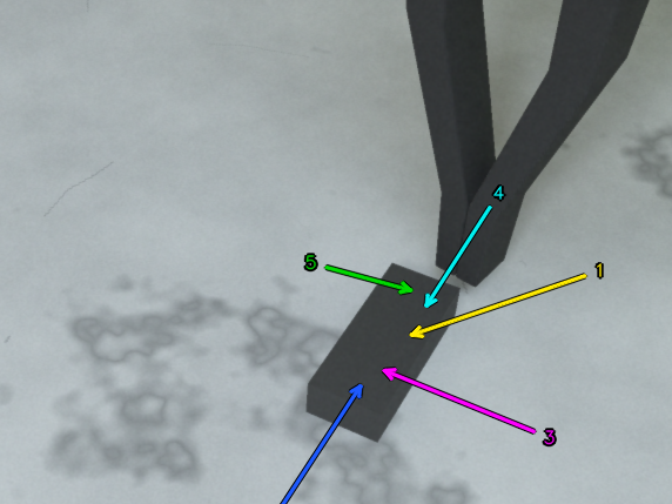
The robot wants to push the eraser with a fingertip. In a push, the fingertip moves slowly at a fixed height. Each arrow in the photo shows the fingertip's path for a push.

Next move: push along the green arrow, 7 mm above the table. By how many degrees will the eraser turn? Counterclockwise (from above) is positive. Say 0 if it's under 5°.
-26
